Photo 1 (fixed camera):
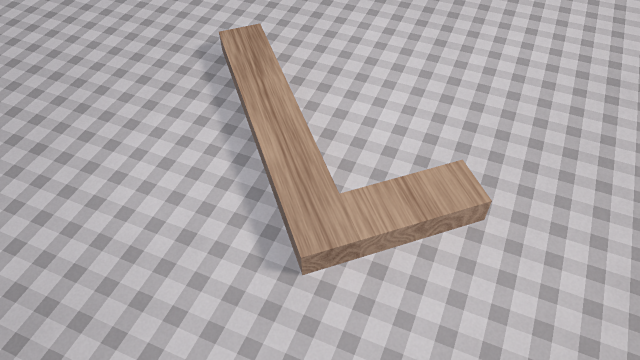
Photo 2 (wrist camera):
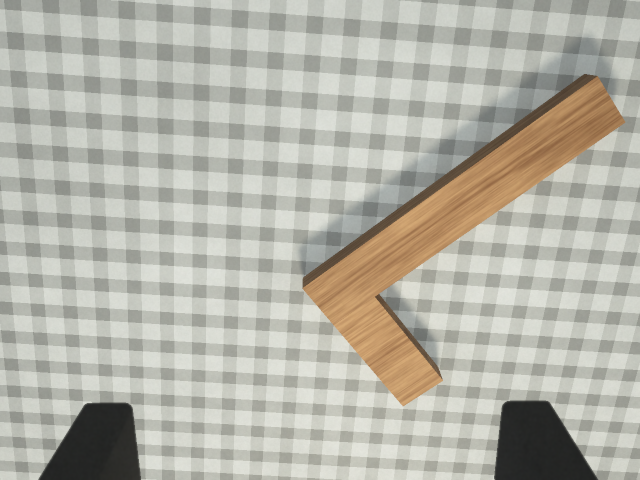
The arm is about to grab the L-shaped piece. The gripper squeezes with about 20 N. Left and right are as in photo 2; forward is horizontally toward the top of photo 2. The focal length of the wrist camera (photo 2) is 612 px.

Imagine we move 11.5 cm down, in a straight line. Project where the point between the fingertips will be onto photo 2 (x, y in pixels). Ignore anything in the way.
[316, 229]

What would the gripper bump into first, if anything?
Nothing

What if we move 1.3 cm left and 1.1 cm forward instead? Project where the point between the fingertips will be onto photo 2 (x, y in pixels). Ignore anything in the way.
[236, 384]

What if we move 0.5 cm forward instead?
[317, 415]

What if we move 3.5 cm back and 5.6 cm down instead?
[317, 419]

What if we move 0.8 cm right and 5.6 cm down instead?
[349, 300]

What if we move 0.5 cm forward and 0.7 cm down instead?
[317, 389]

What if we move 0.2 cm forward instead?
[317, 432]
